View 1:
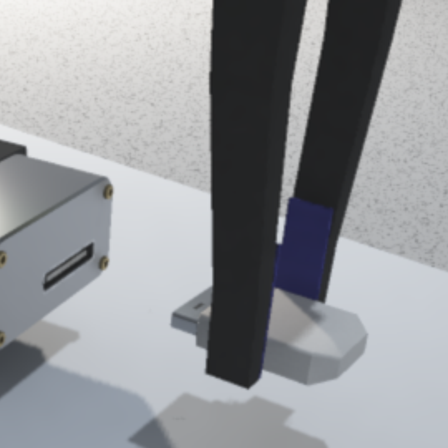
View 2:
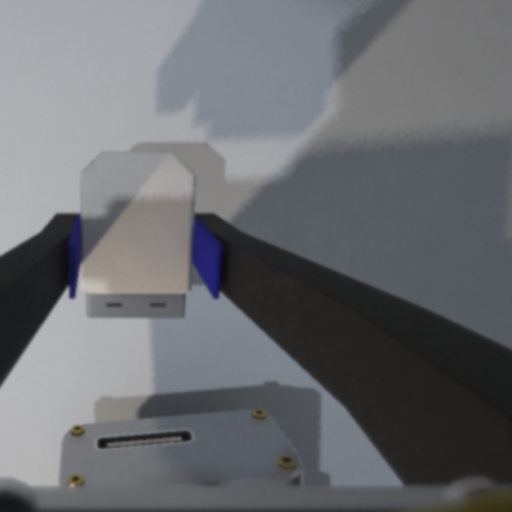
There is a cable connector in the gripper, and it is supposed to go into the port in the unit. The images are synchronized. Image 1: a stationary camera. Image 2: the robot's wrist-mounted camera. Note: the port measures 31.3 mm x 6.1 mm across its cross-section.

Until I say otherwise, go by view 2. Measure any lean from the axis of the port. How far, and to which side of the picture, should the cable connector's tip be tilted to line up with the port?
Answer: 4.6° to the right

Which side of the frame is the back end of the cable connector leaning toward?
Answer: Right

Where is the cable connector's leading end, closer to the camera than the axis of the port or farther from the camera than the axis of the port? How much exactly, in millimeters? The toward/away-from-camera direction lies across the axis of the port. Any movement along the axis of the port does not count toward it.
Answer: 0 mm

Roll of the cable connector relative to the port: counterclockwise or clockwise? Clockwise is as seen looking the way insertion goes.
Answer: clockwise
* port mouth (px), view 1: [69, 265]
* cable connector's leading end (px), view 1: [196, 302]
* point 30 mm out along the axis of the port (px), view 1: [154, 290]
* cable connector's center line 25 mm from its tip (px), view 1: [271, 328]
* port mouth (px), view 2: [144, 439]
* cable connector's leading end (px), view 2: [135, 314]
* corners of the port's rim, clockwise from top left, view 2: [96, 438], [189, 429], [193, 440], [97, 449]
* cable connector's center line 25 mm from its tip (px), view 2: [136, 237]
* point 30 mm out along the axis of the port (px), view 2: [138, 356]
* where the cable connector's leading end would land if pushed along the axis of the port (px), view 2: [144, 439]
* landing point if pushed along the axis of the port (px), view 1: [69, 265]
